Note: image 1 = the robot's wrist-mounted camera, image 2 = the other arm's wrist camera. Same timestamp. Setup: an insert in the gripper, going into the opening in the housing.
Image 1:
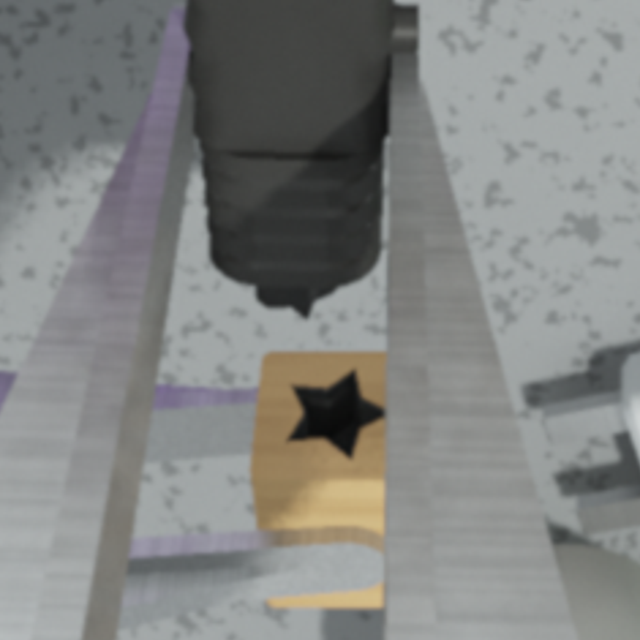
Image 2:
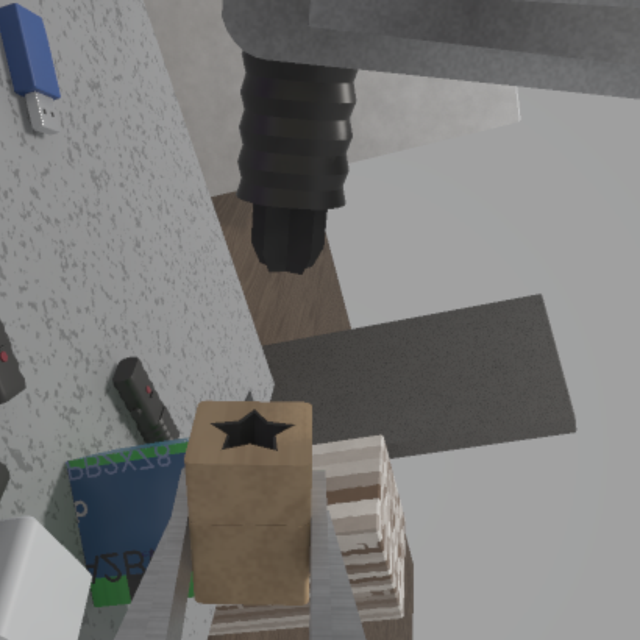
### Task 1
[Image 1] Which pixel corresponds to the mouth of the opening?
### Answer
(335, 412)

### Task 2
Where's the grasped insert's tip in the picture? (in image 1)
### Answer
(297, 293)

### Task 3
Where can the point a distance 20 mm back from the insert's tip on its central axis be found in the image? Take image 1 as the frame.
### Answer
(293, 146)

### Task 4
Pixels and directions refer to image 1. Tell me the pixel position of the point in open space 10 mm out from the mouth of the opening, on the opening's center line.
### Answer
(331, 352)

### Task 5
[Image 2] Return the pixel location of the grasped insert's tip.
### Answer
(285, 267)

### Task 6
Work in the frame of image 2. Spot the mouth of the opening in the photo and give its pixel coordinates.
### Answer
(251, 430)

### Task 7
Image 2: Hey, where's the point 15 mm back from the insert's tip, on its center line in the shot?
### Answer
(295, 133)

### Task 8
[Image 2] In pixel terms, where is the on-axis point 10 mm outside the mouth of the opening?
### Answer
(250, 365)

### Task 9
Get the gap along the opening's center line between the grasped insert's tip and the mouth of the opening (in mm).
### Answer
24.1 mm

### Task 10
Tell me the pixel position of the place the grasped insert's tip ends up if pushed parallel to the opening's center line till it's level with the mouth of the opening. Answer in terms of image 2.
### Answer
(285, 440)

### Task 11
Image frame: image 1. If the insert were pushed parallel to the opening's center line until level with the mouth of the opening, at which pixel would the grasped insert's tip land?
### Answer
(310, 449)

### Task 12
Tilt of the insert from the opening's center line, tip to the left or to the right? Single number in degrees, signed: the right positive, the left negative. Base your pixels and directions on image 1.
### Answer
-2

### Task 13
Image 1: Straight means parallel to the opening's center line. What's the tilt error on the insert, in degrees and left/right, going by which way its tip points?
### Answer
2° left

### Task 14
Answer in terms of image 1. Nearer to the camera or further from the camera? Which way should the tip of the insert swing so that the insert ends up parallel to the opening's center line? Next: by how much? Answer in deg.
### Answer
Nearer, 4°

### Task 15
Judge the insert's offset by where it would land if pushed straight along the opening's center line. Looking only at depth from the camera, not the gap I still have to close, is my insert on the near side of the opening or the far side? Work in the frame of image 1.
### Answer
It's on the near side.

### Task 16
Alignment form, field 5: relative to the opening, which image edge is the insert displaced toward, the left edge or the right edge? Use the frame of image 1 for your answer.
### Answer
Left edge

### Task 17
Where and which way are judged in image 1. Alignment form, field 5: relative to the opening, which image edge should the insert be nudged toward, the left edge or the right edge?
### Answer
Right edge
